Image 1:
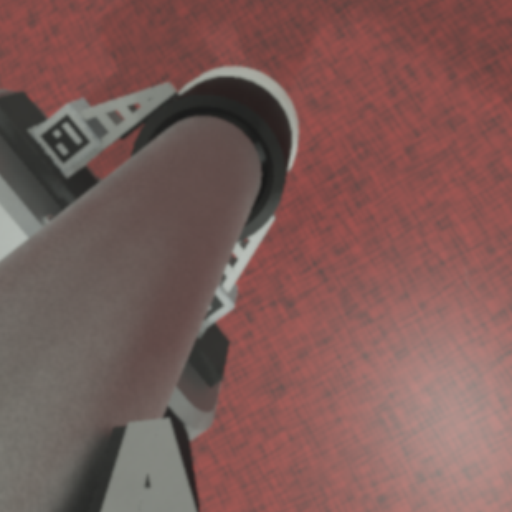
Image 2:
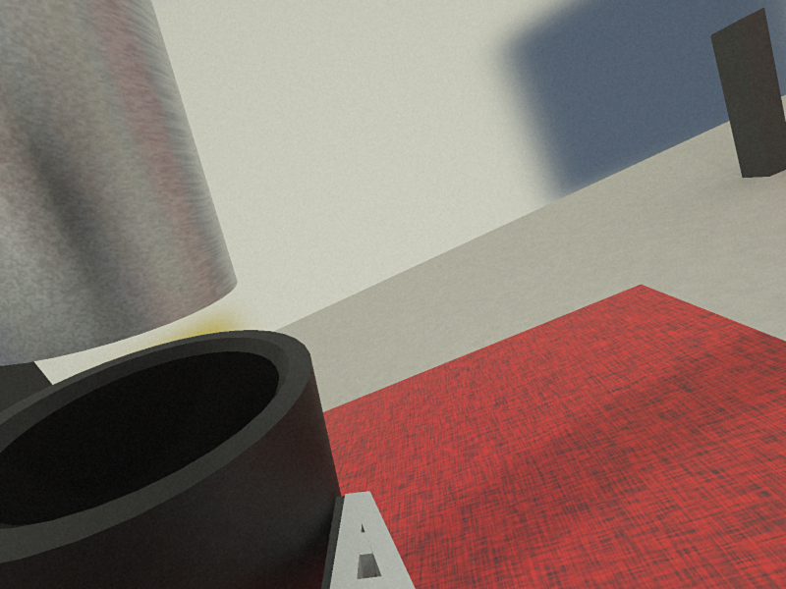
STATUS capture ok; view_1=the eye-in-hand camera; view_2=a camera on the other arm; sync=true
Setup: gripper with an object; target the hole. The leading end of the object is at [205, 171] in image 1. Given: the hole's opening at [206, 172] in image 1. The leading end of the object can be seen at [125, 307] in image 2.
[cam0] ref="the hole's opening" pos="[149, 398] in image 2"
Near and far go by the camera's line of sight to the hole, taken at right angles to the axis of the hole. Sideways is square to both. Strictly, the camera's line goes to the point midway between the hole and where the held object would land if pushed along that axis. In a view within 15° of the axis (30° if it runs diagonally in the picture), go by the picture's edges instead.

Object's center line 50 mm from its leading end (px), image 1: [143, 252]
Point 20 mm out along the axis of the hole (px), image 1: [191, 195]
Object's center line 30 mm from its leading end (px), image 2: [21, 69]
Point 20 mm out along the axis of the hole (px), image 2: [95, 263]
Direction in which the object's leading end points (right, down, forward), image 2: [0.14, 0.93, 0.34]
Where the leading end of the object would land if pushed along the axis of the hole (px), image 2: [154, 383]
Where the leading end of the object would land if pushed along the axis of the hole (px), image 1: [213, 158]
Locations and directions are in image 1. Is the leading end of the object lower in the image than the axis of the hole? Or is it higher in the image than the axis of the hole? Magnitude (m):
Higher, 0.0043 m
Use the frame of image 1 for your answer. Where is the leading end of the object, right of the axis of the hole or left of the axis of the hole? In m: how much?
Right, 0.0022 m
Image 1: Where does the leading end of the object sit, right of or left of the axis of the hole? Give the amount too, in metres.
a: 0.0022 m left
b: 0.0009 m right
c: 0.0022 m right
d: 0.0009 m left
c
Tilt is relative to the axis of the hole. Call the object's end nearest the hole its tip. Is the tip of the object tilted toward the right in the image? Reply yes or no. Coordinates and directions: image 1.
yes
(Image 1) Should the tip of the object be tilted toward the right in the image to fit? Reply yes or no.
no
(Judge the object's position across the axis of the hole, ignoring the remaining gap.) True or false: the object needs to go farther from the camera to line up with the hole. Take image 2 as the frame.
False
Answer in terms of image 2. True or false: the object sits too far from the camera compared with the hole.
True
